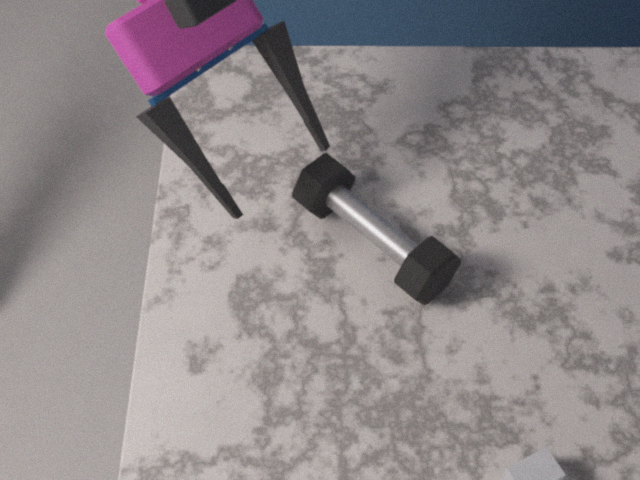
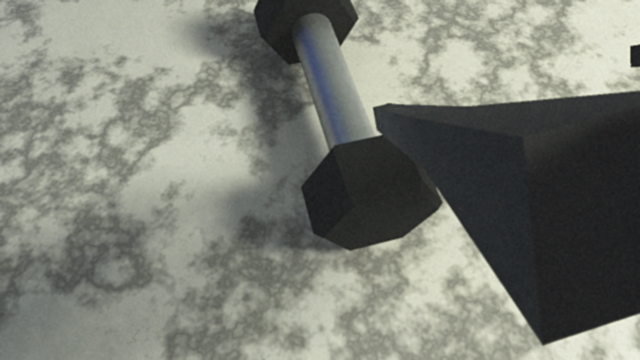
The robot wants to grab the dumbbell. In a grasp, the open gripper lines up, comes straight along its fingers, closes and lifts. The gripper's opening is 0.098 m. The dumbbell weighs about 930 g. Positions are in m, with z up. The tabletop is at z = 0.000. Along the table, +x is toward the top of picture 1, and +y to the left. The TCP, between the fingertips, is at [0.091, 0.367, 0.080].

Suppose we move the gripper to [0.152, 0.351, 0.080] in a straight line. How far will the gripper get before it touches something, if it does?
All the way
